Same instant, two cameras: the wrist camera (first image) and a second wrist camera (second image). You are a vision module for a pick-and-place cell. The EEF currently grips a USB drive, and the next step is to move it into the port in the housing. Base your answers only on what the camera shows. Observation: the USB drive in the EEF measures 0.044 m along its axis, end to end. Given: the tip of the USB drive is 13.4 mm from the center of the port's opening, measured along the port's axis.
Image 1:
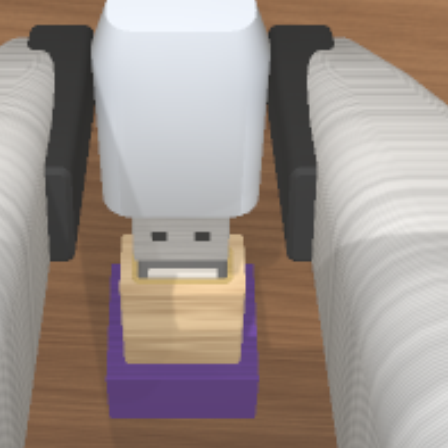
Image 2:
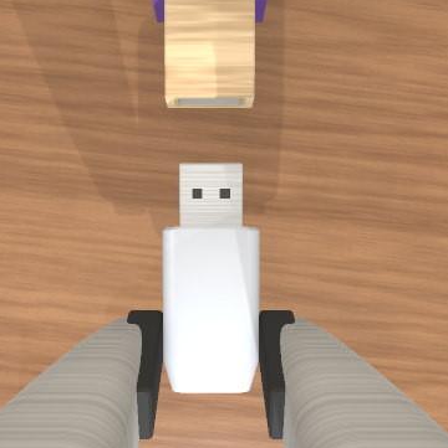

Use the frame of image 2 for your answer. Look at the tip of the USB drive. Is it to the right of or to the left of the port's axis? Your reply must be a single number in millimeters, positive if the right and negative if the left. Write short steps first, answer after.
Tip at [210, 165], port at [209, 101]
Gap along the axis ≈ 13.4 mm
Pushed straight in, it lands at [210, 93]
Its miss has a component of 1.2 px to the right
Scale that way ≈ 5.13 px/mm
Offset = 1.2 / 5.13 = 0.2 mm
Answer: 0.2

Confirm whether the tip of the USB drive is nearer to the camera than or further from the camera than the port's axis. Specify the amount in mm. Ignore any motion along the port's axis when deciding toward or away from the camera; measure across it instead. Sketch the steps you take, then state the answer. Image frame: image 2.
Image 2: tip at [210, 165], port at [209, 101]
Image 1: tip at [180, 246], port at [182, 263]
Let g be the gap along the axis, d the offset away from image 2's camera, and s the offset to the right in image 2
s ≈ 0.2 mm
In image 2 it looks 11.6 mm out along the axis: 0.97 g + 0.25 d = 11.6
In image 1 it looks 2.2 mm out along the axis: 0.53 g + 0.85 d = 2.2
Solving: g = 13.5 mm, d = -5.8 mm
Answer: 5.8 mm nearer

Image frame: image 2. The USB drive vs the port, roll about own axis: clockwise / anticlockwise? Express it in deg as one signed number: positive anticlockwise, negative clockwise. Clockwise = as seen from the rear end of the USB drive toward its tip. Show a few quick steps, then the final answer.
Across its tip, its midline runs from [179, 165] to [242, 165]
Matched to the port, that would run from [179, 165] to [242, 165]
So it's rolled about 0°
Answer: 0

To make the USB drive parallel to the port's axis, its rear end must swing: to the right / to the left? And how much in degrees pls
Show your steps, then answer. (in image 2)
Tip at [210, 165]
30 mm back along its center line: [210, 320]
If it were straight, that would be at [210, 320]
The difference has a component of 0.0 px to the left
At about 5.1 px/mm, that's 0.0 / 5.1 = 0.0 mm
Its rear end leans asin(0.0 / 30) = 0° that way
Answer: 0°

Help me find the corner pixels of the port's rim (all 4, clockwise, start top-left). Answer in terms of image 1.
[138, 248], [226, 248], [227, 279], [137, 279]

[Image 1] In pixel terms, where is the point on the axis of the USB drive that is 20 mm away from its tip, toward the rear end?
[180, 151]

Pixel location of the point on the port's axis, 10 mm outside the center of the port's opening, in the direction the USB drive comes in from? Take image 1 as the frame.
[182, 223]

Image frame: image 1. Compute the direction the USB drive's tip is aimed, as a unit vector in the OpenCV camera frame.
[0.00, 0.67, 0.74]

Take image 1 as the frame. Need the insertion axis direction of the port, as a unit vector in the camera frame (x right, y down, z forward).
[0.00, 0.67, 0.74]

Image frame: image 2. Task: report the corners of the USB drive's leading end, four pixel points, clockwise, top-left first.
[179, 163], [242, 163], [241, 167], [180, 167]

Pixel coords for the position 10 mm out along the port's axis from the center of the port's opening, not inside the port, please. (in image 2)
[209, 152]

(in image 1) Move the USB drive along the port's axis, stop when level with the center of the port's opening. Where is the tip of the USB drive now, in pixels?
[180, 300]

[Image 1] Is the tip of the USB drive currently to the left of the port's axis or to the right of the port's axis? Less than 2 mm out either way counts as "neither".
neither
